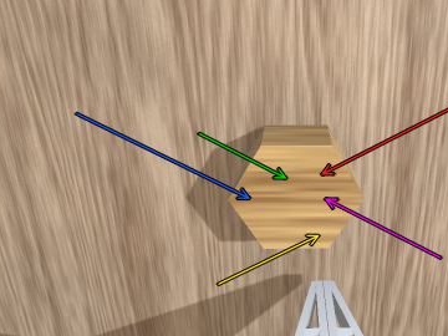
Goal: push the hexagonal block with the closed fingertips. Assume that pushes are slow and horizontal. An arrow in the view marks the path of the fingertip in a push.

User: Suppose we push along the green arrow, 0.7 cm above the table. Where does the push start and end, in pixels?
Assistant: From [199, 133] to [285, 177]

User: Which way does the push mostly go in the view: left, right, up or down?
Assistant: right

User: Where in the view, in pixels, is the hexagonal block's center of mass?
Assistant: [296, 185]

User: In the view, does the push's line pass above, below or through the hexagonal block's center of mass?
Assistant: Through it

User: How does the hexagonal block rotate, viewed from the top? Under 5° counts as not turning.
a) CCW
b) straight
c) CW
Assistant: b
